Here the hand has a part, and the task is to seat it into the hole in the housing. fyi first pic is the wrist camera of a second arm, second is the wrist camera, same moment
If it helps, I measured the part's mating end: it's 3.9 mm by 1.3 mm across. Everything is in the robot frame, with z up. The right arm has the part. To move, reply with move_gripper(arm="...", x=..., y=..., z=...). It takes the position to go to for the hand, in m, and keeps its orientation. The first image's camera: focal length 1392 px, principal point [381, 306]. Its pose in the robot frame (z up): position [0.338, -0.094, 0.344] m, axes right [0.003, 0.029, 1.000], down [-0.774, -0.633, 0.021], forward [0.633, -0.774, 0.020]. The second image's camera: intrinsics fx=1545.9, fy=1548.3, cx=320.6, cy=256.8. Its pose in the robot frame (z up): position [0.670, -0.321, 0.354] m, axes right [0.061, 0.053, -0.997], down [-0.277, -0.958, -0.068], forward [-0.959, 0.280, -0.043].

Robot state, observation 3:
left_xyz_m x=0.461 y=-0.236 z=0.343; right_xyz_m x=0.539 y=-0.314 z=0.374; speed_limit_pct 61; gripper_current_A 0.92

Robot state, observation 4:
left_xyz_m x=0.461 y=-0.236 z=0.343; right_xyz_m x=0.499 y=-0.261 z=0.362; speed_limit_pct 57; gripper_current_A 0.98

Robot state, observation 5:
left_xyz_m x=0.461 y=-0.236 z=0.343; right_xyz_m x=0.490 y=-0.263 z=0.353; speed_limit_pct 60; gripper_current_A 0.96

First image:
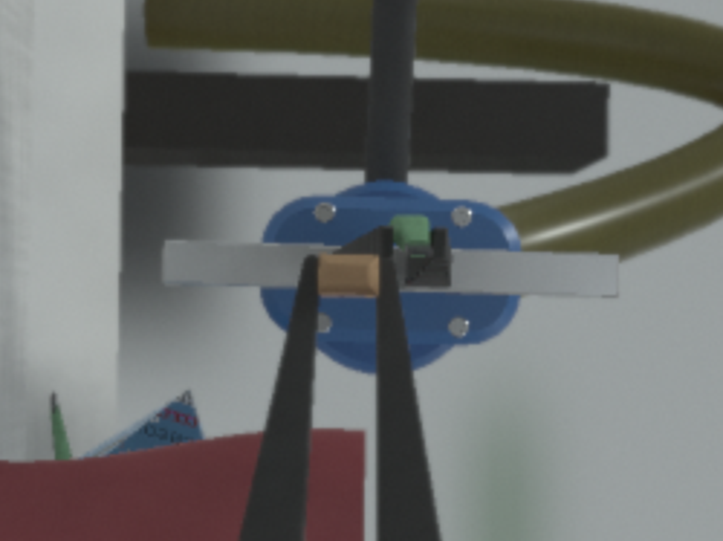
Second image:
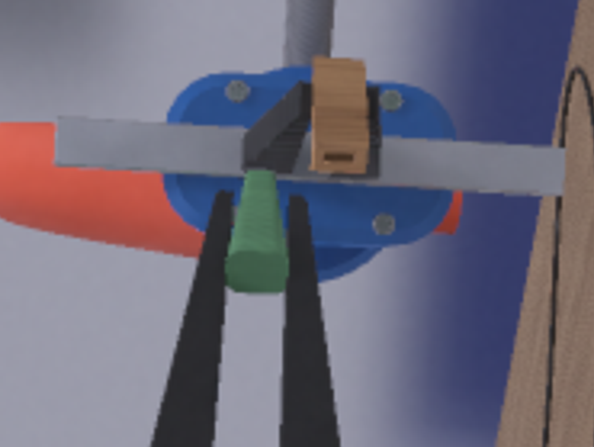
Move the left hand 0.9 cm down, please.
move_gripper(arm="left", x=0.461, y=-0.236, z=0.334)
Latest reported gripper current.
0.96 A
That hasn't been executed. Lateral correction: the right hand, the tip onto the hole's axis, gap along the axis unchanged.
move_gripper(arm="right", x=0.486, y=-0.266, z=0.342)
